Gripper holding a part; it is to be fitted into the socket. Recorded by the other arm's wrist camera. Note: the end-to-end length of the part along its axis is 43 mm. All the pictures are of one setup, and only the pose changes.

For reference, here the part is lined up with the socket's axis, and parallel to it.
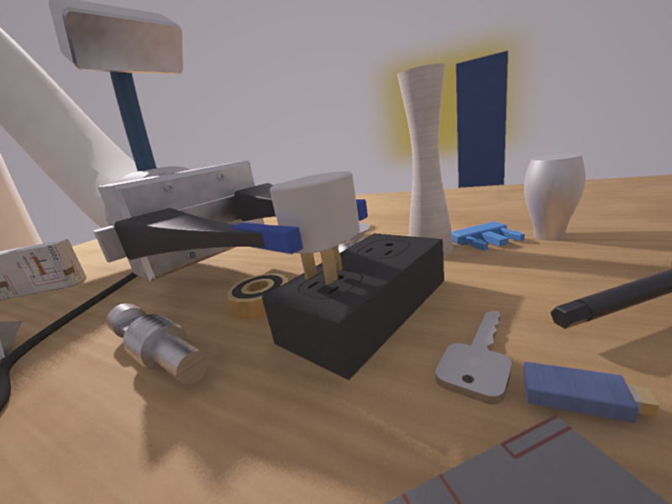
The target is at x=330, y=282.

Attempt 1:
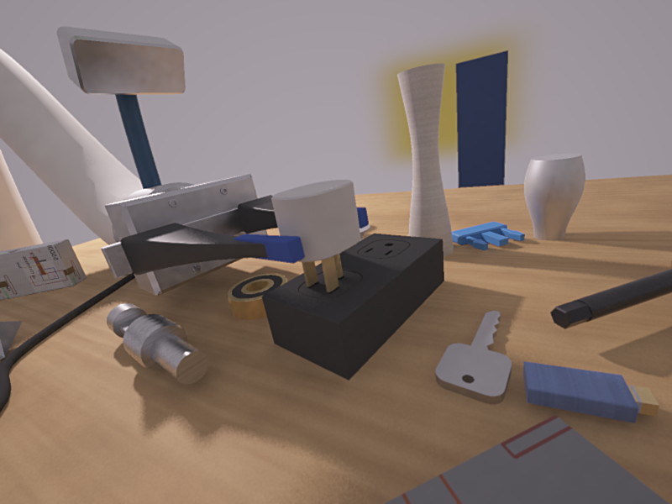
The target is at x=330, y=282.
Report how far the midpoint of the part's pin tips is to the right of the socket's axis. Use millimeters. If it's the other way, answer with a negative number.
-0.2
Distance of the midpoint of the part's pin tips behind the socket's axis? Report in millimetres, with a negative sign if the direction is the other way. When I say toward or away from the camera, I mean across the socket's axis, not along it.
0.1
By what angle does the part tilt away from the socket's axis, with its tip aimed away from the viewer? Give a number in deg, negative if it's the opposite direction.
0
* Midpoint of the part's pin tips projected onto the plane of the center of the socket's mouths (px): x=330, y=282
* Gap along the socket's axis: 0.3 mm

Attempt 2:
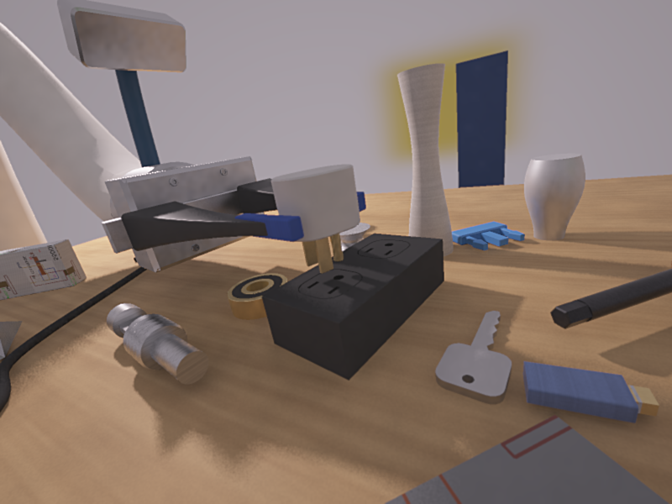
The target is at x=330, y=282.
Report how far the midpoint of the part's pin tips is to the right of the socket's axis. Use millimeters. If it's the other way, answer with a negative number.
0.8
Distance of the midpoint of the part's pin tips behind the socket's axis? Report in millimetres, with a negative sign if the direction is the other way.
6.9
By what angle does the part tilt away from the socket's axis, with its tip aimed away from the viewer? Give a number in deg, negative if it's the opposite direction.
0
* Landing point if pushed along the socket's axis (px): x=331, y=276
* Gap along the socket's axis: 6.4 mm

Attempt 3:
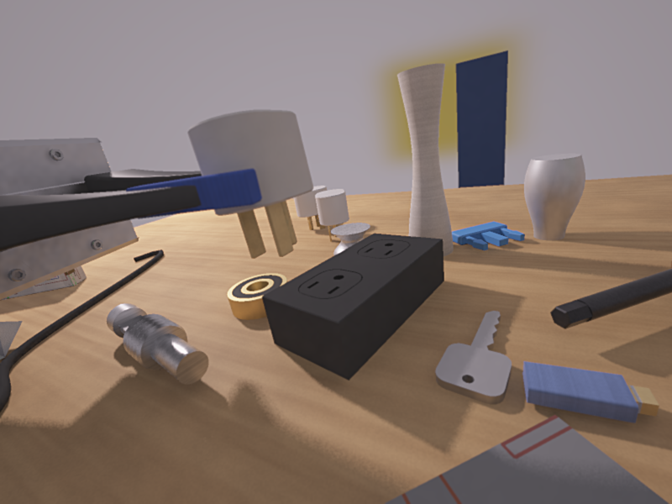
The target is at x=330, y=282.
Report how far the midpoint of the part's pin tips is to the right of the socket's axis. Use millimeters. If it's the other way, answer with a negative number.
-16.5
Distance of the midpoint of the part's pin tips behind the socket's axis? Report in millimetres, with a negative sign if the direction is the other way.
-22.5
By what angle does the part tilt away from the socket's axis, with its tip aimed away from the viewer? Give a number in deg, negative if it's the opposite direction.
-4
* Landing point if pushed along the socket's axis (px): x=296, y=315
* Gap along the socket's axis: 27.3 mm

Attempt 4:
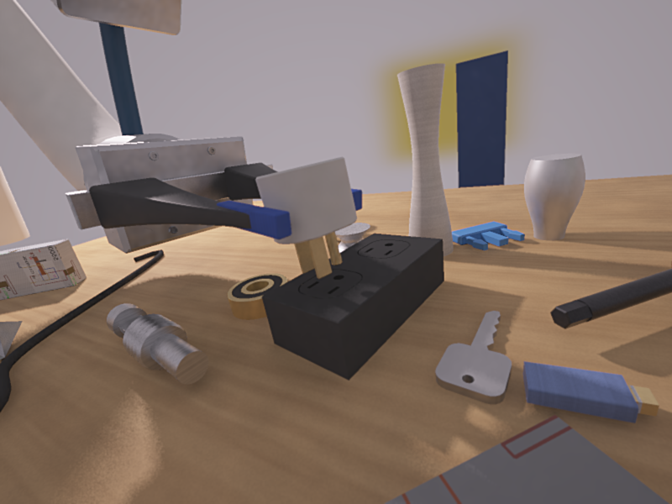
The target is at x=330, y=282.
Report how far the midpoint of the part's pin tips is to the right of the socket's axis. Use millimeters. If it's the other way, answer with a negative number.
-0.7
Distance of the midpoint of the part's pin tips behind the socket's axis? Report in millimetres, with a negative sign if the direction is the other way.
-6.4
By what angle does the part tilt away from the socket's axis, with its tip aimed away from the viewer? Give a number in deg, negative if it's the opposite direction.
-3
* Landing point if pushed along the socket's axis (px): x=330, y=289
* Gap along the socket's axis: 9.8 mm

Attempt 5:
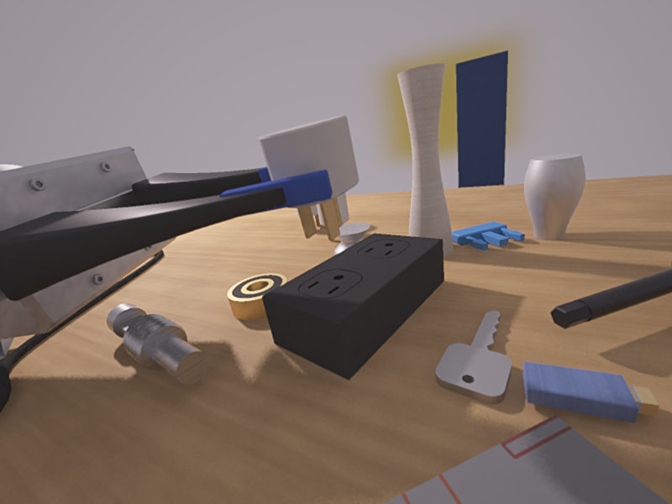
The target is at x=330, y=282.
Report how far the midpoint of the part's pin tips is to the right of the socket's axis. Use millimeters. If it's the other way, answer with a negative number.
3.8
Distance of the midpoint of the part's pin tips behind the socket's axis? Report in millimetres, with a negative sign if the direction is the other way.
-1.0
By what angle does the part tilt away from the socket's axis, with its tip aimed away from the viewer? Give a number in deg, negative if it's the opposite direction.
5
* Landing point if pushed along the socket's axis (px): x=338, y=282
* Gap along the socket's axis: 24.3 mm

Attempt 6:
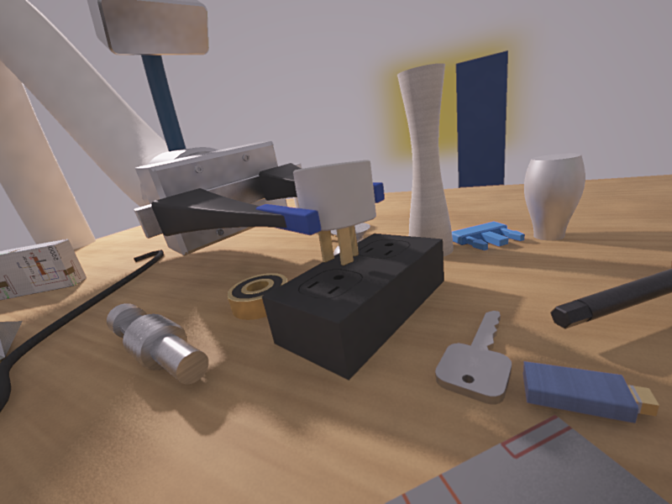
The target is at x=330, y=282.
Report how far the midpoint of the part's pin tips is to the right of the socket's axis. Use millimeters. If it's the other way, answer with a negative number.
8.7
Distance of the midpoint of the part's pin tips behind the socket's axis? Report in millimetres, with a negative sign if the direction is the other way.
7.5
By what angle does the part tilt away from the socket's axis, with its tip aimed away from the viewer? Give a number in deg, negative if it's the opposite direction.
-6
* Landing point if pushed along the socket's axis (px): x=347, y=273
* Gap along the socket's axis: 7.4 mm

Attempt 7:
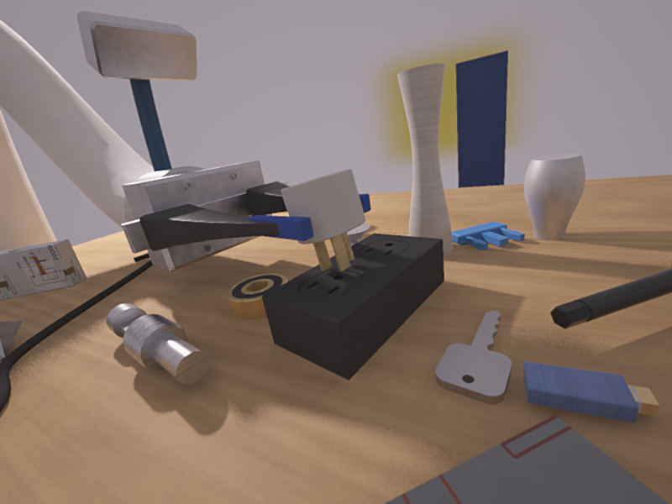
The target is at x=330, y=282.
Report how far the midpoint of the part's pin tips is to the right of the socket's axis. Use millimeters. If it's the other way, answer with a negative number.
7.2
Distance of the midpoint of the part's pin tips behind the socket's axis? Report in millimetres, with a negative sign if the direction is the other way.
12.3
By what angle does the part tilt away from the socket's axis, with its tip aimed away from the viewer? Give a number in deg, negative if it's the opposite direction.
-7
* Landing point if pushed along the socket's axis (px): x=343, y=269
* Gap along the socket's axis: 2.5 mm
